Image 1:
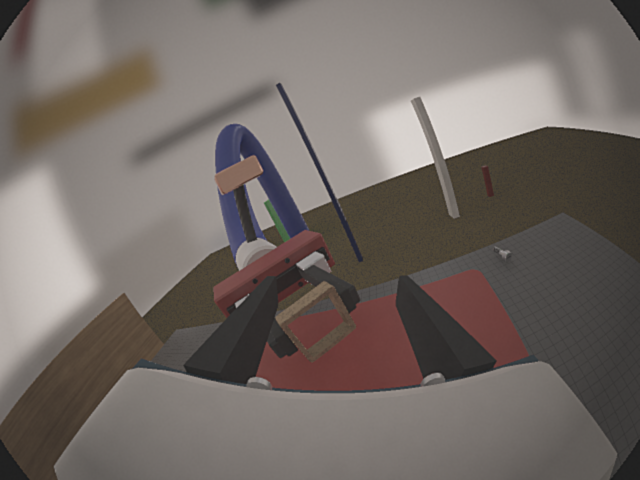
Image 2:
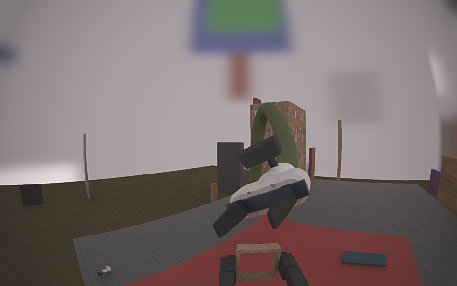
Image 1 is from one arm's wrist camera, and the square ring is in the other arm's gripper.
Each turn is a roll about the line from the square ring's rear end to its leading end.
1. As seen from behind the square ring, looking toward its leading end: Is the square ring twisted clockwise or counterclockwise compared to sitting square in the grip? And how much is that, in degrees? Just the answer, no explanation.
Clockwise, 2°
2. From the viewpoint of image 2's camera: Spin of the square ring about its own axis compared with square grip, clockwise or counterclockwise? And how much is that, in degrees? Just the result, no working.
Clockwise, 2°
